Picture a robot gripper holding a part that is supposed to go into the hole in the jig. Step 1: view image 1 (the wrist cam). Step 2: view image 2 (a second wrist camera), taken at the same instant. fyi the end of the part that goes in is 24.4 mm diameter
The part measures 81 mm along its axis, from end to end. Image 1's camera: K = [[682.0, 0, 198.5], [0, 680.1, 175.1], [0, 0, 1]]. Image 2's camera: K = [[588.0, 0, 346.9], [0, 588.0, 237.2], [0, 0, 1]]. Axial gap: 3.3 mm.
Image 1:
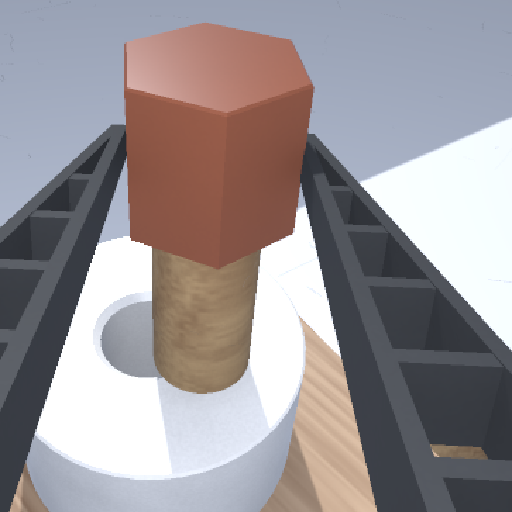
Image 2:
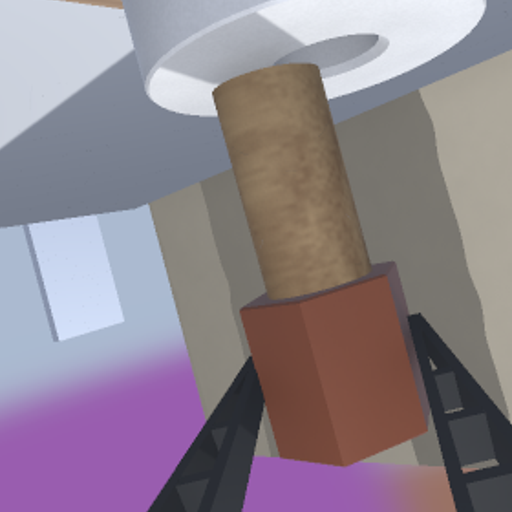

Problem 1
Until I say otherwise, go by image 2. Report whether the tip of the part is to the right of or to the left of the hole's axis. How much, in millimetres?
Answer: 15.0 mm left

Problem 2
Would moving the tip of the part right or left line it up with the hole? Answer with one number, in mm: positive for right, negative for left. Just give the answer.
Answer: +15.0

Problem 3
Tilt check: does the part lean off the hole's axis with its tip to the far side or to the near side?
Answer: near side

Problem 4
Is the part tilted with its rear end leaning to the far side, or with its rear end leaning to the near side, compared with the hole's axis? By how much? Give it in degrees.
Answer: 3° to the far side

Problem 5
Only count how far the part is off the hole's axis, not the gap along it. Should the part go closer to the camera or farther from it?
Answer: Farther

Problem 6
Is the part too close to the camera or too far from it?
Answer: Too close
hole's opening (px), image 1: (148, 332)
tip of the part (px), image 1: (201, 353)
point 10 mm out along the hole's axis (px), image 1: (147, 307)
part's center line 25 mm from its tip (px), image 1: (204, 282)
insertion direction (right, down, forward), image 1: [-0.03, 0.78, 0.62]
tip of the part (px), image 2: (266, 81)
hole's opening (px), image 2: (328, 60)
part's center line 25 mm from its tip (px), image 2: (295, 190)
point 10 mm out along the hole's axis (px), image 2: (339, 101)
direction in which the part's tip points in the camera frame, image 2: [-0.26, -0.96, -0.06]
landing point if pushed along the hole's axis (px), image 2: (262, 67)
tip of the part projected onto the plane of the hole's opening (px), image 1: (201, 361)
